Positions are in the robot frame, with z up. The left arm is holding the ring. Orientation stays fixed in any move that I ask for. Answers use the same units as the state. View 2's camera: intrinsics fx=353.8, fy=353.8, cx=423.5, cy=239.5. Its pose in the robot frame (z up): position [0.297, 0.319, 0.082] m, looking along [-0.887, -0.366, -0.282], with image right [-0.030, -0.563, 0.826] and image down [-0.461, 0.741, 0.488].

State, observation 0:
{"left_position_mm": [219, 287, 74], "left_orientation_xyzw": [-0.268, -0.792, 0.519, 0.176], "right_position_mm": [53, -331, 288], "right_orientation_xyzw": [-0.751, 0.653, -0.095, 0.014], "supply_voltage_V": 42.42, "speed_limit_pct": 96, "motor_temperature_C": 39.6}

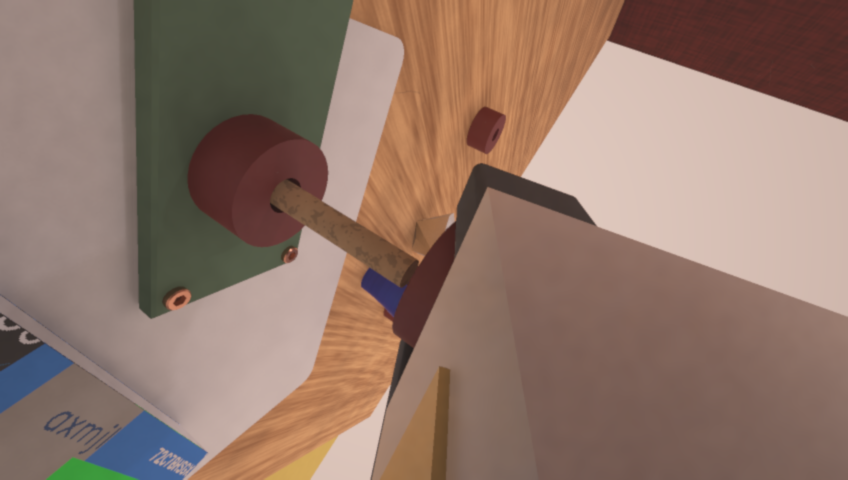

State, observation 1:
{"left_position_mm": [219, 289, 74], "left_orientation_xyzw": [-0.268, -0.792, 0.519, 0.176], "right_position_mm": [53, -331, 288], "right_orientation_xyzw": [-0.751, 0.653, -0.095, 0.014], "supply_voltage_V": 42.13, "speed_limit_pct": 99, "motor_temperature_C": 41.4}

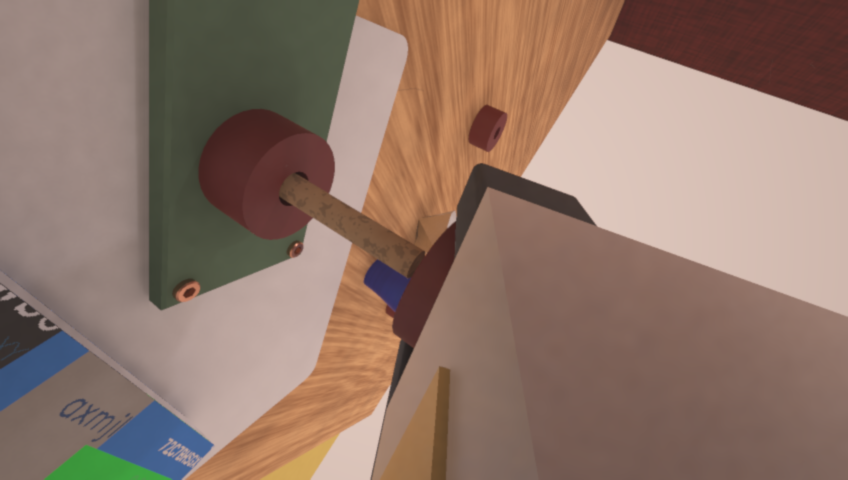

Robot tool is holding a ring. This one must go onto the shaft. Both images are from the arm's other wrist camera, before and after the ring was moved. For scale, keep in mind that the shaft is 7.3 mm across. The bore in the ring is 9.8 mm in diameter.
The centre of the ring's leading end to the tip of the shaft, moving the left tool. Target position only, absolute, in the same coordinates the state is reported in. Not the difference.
[219, 289, 69]
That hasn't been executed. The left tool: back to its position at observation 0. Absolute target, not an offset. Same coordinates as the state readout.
[219, 287, 74]
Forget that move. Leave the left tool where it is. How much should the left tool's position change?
[0, 0, 0]
